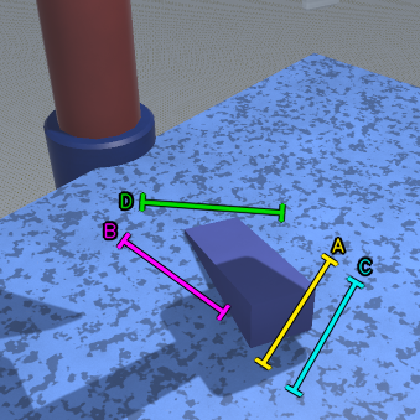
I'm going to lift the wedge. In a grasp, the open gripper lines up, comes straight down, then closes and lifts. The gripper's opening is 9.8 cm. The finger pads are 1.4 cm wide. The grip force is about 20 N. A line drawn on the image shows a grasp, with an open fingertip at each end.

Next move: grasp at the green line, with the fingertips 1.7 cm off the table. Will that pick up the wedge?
No.
